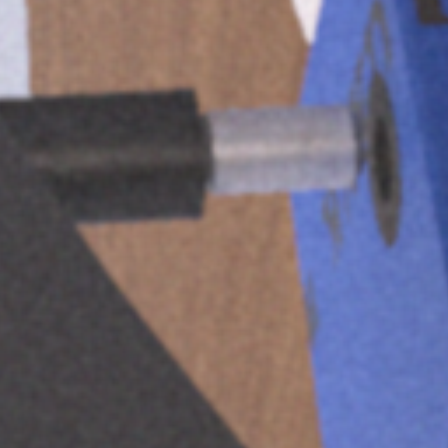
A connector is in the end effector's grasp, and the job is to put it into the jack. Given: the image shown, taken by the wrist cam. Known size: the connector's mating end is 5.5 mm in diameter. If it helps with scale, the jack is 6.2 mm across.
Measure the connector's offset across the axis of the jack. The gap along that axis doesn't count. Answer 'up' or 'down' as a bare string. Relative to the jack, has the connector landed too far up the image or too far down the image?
up
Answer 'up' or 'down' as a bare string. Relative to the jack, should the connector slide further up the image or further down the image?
down
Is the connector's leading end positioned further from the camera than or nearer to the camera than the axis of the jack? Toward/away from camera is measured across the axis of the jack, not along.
nearer
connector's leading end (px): (358, 144)
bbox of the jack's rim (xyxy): [373, 112, 392, 205]
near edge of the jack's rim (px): (391, 158)
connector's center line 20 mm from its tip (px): (63, 159)
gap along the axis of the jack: 2.0 mm
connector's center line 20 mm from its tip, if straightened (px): (63, 154)
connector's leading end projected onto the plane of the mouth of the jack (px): (388, 143)
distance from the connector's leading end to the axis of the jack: 2.4 mm
